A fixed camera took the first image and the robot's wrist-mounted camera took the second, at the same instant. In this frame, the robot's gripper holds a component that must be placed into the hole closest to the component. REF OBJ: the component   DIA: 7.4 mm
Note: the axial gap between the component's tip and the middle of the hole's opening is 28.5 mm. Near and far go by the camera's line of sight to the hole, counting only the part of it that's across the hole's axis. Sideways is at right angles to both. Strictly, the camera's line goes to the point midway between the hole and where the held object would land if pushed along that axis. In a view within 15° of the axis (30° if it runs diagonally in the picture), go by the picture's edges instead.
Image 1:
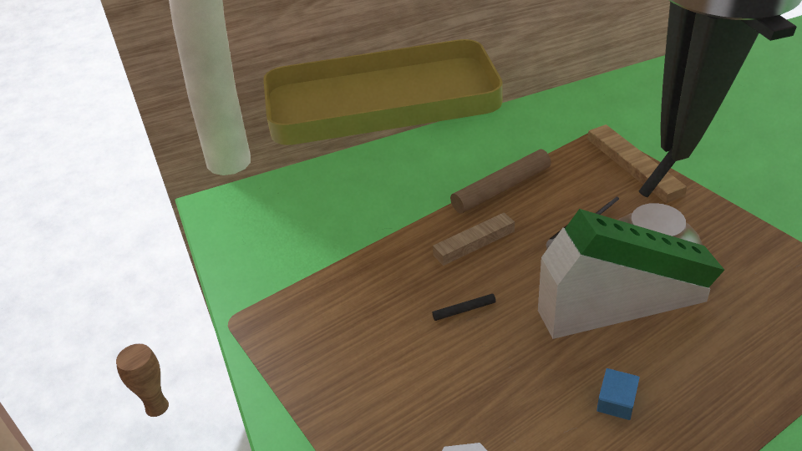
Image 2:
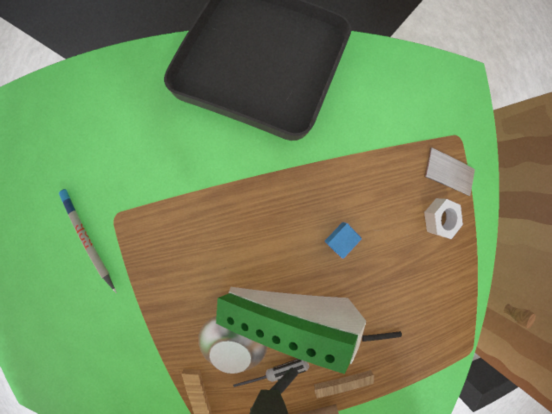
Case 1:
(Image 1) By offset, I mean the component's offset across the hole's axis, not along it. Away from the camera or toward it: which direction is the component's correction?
Toward the camera.

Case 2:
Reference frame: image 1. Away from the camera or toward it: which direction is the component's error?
Away from the camera.

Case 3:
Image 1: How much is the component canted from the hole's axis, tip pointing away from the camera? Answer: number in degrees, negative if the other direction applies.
0
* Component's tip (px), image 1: (643, 193)
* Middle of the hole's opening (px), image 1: (618, 227)
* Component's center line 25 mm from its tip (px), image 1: (666, 164)
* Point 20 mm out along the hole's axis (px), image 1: (635, 204)
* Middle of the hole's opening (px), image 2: (311, 352)
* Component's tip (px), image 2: (293, 371)
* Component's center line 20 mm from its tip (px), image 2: (280, 386)
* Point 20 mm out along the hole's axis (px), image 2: (300, 364)
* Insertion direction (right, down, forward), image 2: [0.47, 0.01, 0.88]
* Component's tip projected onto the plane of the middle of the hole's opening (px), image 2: (308, 354)
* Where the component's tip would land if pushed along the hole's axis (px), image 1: (618, 225)

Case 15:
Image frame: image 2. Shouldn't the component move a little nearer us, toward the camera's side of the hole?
Yes
